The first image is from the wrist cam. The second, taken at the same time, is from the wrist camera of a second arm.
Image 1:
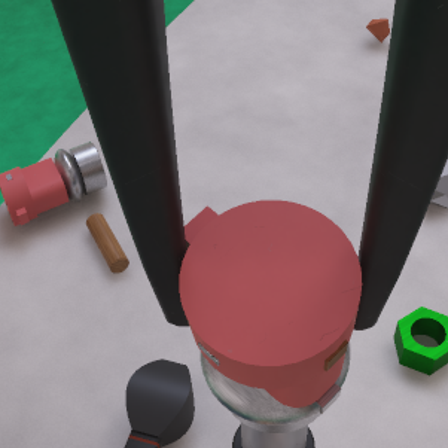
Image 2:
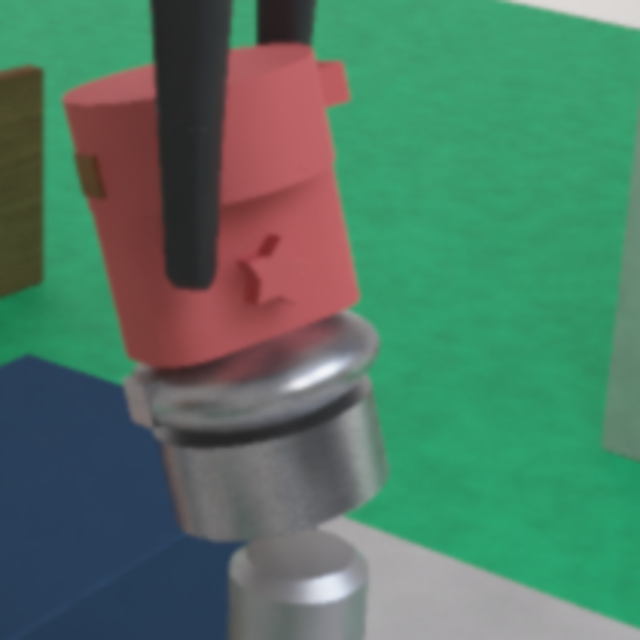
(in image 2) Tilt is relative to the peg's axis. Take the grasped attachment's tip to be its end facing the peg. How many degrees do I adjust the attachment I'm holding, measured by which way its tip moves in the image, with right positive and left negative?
-14°

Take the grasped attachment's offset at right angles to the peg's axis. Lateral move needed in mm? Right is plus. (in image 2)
2.5 mm

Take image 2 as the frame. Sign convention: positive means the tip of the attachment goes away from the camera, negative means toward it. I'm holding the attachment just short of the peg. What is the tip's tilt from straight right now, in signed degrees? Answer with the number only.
-6

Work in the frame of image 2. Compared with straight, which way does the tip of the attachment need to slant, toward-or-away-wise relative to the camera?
Away from the camera

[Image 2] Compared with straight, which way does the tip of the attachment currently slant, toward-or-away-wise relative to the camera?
Toward the camera
